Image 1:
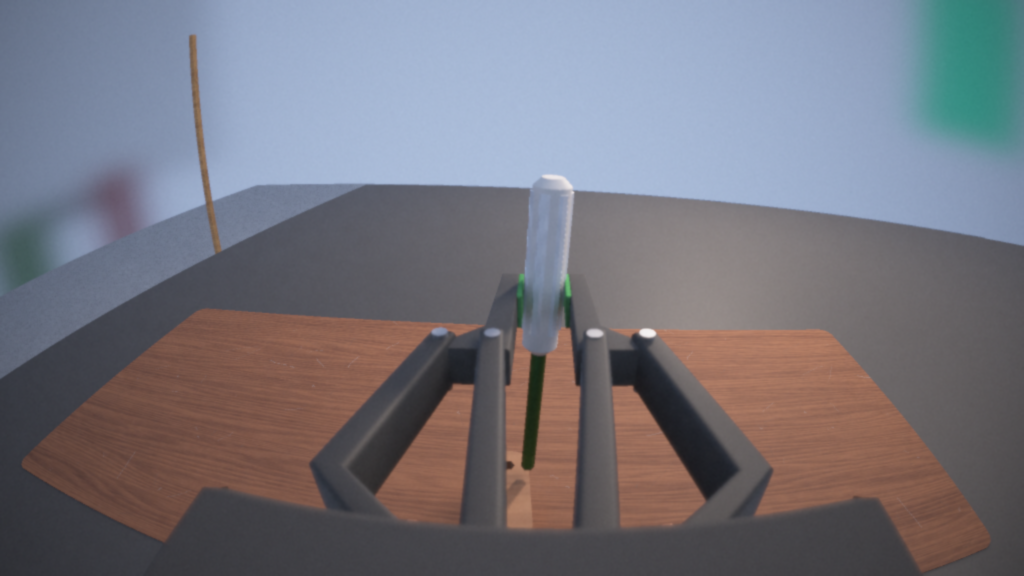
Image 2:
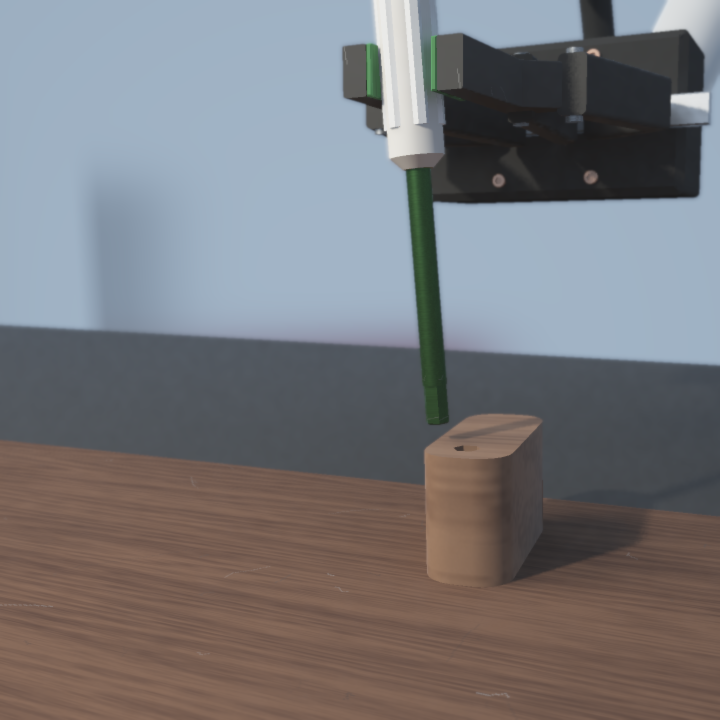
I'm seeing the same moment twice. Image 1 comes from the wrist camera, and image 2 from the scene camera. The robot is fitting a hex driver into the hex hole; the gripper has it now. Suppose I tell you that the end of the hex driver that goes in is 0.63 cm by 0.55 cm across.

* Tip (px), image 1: (527, 467)
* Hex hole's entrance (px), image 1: (507, 465)
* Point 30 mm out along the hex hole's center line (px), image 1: (506, 418)
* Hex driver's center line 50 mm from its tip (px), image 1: (536, 379)
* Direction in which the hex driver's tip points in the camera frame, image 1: [-0.05, 0.93, 0.37]
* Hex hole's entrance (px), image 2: (466, 448)
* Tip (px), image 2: (437, 423)
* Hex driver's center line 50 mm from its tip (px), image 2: (422, 226)
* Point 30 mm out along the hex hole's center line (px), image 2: (465, 327)
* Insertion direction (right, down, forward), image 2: [0.03, 0.99, 0.13]
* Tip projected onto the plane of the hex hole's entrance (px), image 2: (438, 441)
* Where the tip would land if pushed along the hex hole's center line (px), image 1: (527, 473)

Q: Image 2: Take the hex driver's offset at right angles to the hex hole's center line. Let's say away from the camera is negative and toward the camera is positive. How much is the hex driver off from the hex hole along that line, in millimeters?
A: -8.5 mm

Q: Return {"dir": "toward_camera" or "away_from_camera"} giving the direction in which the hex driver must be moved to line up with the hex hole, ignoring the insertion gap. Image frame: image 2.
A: {"dir": "toward_camera"}

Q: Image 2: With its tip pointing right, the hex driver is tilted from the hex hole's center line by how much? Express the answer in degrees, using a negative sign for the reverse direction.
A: 3

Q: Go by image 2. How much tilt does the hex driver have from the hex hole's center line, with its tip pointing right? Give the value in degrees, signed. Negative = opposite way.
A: 3

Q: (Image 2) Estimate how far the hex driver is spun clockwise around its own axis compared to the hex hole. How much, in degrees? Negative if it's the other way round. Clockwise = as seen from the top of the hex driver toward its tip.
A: 5

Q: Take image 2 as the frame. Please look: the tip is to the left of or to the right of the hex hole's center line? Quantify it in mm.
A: Left, 7.2 mm

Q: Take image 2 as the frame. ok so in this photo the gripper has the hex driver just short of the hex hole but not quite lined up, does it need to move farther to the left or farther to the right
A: farther to the right

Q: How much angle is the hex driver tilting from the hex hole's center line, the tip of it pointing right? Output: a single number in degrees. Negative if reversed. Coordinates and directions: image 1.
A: -3

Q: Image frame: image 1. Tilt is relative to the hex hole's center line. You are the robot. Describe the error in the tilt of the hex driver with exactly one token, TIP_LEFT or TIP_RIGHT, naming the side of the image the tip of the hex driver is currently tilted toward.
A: TIP_LEFT
